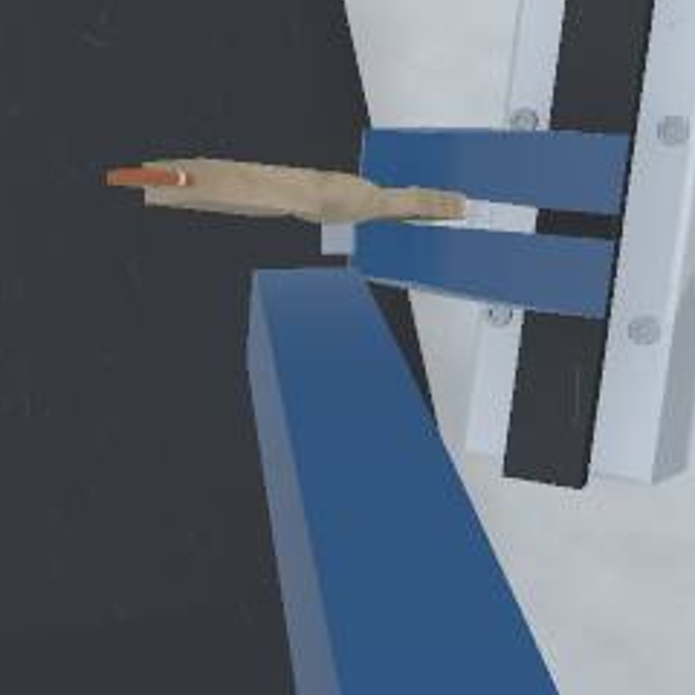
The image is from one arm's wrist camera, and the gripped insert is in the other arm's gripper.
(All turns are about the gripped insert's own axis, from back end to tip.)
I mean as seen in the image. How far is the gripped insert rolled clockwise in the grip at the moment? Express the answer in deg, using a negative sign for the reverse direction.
-8

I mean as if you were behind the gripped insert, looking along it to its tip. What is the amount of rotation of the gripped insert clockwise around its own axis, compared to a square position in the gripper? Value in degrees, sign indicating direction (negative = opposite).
8

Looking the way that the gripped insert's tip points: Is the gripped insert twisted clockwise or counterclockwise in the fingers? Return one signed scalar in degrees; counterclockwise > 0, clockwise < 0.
-8
